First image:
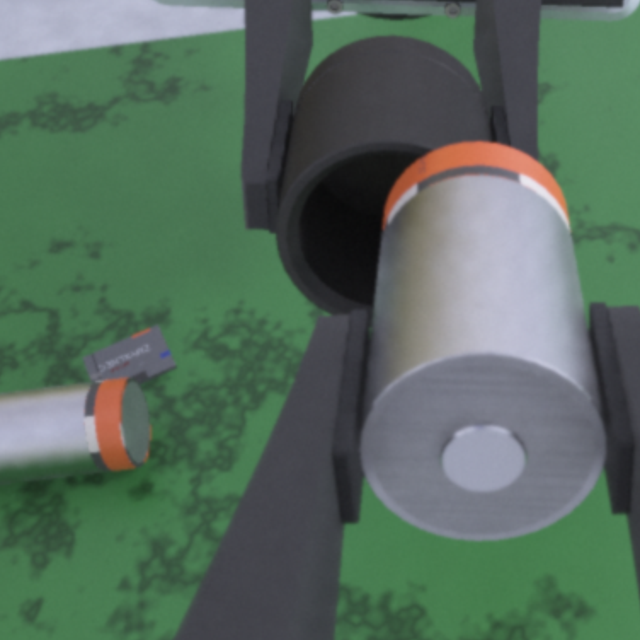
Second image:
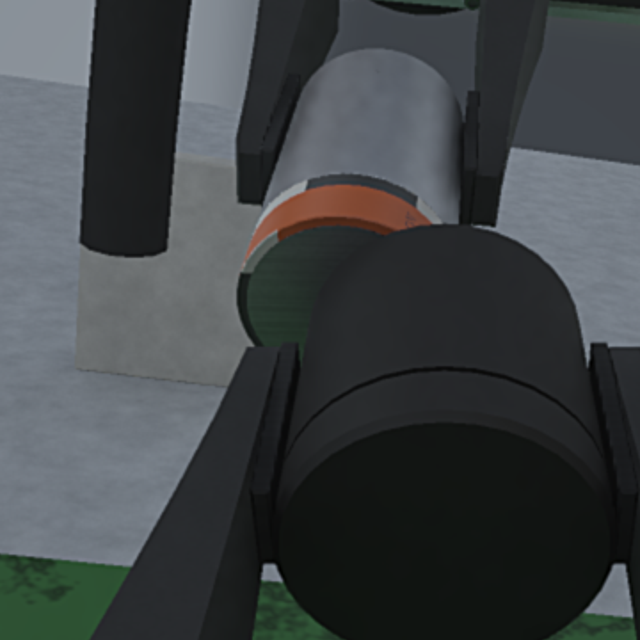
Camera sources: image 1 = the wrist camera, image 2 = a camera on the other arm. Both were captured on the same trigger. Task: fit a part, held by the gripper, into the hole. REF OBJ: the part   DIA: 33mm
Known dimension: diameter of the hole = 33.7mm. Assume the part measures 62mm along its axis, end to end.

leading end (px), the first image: [475, 224]
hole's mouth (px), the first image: [390, 241]
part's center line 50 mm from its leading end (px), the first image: [481, 401]
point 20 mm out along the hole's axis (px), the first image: [389, 308]
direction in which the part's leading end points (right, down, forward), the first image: [-0.02, -0.55, 0.84]
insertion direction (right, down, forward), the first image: [-0.06, -0.60, 0.80]
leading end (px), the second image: [344, 309]
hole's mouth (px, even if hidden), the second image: [444, 342]
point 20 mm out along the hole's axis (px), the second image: [444, 275]
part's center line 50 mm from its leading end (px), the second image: [374, 154]
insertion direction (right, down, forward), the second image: [0.00, 0.54, -0.84]
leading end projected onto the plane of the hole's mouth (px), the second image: [343, 315]
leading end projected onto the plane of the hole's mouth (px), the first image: [475, 220]

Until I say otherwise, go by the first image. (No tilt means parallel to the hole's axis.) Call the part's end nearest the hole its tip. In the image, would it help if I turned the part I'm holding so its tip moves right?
No

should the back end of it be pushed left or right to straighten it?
right

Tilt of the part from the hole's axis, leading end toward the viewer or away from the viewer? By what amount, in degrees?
away, 3°

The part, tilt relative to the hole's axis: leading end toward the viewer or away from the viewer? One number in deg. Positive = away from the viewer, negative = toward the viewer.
+3

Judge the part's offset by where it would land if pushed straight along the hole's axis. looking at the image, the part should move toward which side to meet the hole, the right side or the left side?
the left side

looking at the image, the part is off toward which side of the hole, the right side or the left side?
the right side

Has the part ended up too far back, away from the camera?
No

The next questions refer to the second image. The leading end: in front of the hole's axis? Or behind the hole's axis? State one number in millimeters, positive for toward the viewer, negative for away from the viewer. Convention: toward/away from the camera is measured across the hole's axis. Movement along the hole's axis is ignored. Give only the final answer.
+4

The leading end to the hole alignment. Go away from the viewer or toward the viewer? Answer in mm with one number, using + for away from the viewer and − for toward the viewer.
+4
